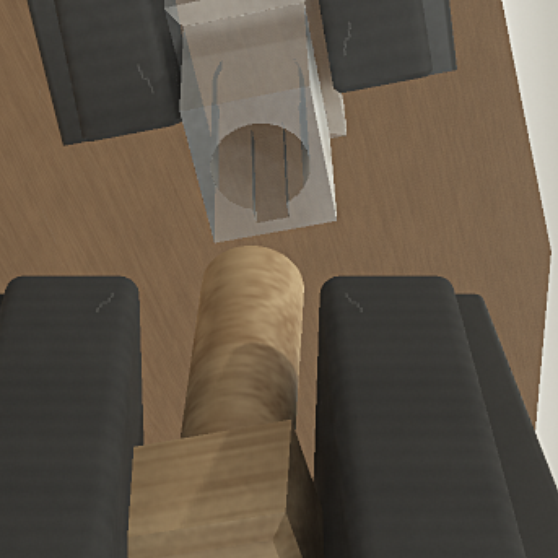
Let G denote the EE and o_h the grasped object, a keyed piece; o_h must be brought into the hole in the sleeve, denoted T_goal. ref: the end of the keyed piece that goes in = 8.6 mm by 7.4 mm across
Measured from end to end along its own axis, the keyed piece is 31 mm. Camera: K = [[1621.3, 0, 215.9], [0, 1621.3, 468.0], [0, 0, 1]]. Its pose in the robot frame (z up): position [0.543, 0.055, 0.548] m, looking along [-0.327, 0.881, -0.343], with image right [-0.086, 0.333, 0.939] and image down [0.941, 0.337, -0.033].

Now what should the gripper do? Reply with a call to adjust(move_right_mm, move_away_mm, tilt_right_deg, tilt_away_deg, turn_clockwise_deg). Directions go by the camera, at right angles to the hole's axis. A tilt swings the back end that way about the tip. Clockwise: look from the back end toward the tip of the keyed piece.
adjust(0.8, 4.5, 4, -1, 4)
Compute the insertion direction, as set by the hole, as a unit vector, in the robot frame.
[-0.87, 0.43, -0.23]
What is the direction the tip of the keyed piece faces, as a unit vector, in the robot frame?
[-0.88, 0.44, -0.16]
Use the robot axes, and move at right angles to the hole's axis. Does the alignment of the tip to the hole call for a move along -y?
No
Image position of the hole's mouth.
(260, 167)
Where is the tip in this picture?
(252, 286)
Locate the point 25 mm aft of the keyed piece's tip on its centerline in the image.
(228, 530)
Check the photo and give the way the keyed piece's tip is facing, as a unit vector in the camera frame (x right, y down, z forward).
[0.08, -0.68, 0.73]
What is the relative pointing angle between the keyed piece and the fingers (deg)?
11°
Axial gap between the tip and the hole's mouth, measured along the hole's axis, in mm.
23.7 mm
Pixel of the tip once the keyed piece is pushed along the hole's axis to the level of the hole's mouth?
(249, 120)
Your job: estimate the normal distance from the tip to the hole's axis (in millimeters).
4.6 mm
